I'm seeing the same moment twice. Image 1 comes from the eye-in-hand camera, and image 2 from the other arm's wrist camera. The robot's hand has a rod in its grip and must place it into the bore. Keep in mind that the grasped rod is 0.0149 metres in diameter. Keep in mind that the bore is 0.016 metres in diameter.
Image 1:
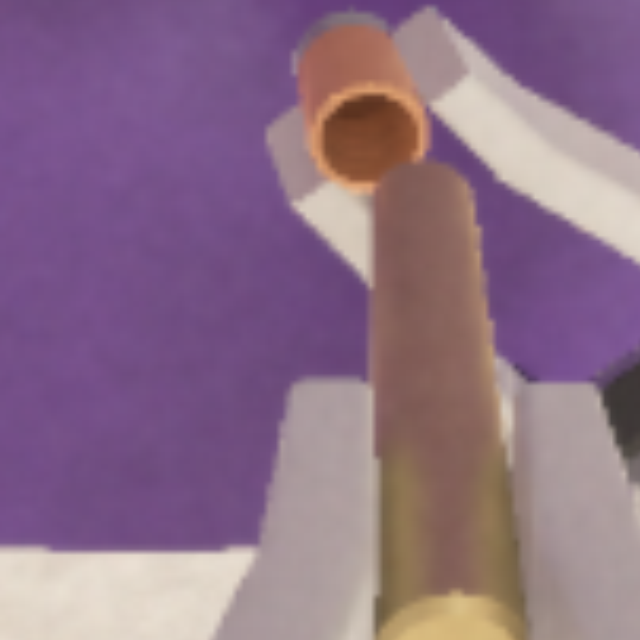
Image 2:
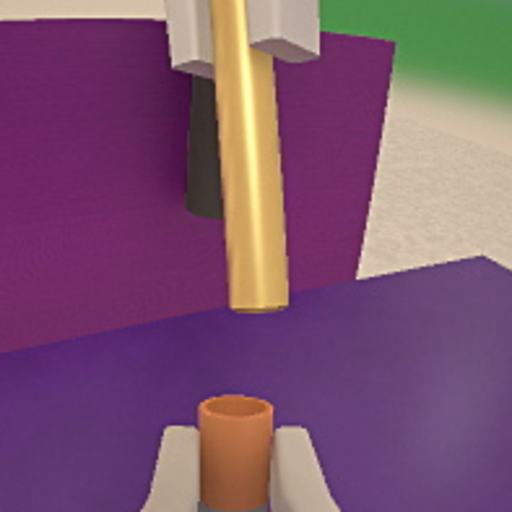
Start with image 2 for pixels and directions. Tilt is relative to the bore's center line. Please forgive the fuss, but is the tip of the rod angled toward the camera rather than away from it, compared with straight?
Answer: Yes

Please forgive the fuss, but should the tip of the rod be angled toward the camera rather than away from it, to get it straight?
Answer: No

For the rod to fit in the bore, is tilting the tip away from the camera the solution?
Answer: Yes

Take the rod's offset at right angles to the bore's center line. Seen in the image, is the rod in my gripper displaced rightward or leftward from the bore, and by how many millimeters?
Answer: Rightward, 5.1 mm

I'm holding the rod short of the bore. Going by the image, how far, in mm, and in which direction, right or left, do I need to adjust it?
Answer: 5.1 mm, left

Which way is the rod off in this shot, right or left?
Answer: It's off to the right.

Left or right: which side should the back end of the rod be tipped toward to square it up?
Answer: Right

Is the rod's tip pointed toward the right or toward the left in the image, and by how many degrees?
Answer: Toward the right, 5°

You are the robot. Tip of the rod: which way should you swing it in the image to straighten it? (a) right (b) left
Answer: b
